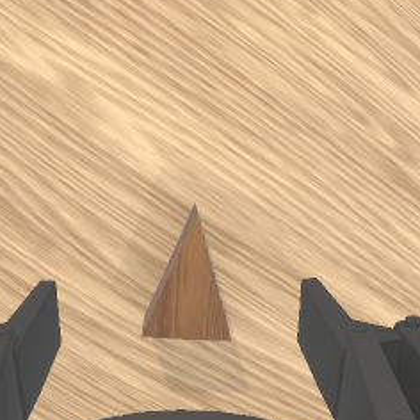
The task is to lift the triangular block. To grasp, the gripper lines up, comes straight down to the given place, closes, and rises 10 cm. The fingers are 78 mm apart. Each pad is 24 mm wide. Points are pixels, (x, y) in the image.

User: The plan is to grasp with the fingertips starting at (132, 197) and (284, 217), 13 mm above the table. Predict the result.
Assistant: It's held firmly, and lifts cleanly.
